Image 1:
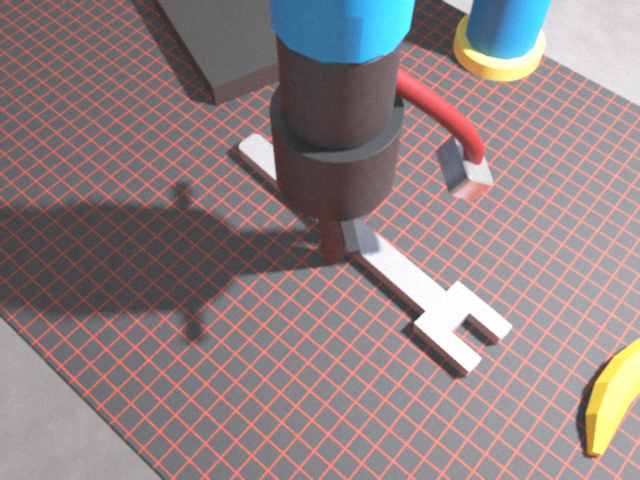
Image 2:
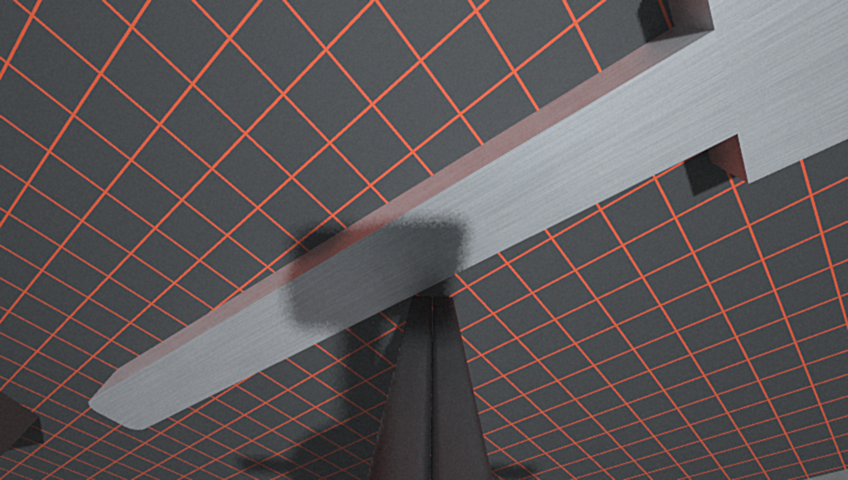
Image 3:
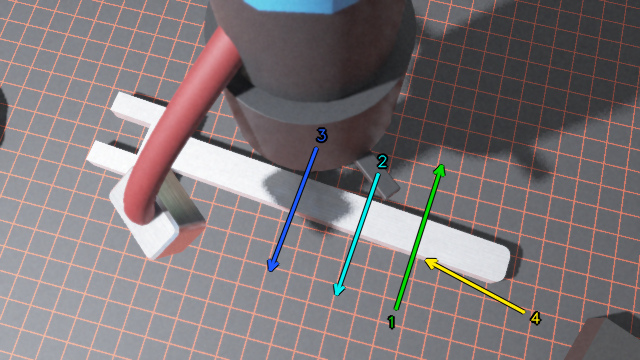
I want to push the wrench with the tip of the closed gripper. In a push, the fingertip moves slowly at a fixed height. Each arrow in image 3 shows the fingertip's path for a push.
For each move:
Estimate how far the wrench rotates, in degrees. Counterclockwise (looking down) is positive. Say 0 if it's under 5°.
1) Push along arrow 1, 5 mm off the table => 24
